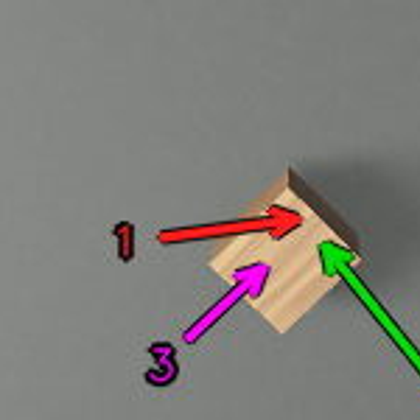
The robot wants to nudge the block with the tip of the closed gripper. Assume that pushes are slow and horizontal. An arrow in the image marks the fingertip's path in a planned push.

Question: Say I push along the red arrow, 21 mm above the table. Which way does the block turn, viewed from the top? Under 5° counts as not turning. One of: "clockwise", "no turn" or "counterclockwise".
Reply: clockwise
